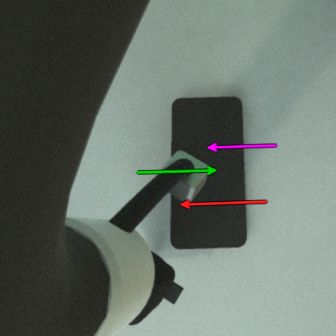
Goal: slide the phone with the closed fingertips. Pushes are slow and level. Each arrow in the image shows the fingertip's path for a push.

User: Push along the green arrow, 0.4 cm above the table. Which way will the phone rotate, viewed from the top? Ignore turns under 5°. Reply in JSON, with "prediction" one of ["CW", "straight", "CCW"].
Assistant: {"prediction": "straight"}
